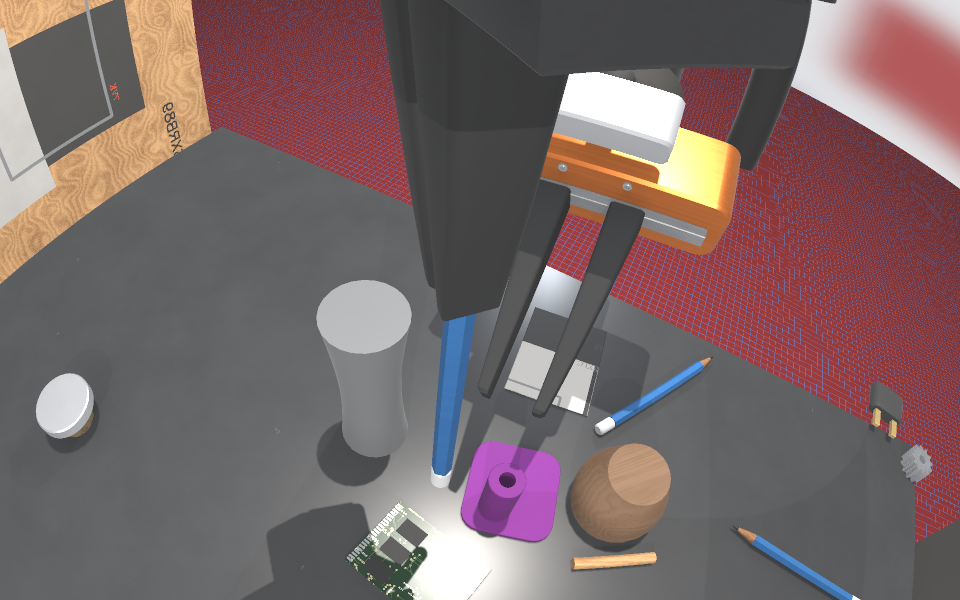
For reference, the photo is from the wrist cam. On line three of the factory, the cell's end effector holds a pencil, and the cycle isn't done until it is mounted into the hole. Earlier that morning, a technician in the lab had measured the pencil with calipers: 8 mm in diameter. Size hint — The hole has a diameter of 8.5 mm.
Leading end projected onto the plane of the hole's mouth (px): (436, 504)
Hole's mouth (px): (507, 479)
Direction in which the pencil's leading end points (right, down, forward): [-0.12, 0.71, 0.70]
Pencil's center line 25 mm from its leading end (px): (443, 453)
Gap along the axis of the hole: 32.8 mm

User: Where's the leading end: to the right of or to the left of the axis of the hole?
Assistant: Left

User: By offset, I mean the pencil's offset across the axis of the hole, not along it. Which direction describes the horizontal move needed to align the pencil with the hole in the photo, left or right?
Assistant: Right

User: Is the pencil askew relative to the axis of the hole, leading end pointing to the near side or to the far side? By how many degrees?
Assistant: Near side, 2°

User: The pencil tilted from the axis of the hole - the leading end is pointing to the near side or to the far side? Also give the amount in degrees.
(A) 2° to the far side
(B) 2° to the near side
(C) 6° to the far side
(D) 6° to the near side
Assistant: B
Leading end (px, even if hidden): (440, 480)

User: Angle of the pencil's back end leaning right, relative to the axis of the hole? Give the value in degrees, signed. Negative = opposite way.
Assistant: -1
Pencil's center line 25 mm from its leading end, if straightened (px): (443, 456)

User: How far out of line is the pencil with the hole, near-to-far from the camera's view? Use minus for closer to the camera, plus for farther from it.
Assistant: -23.8 mm

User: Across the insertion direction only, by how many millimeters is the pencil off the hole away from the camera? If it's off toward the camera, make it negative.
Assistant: -23.8 mm
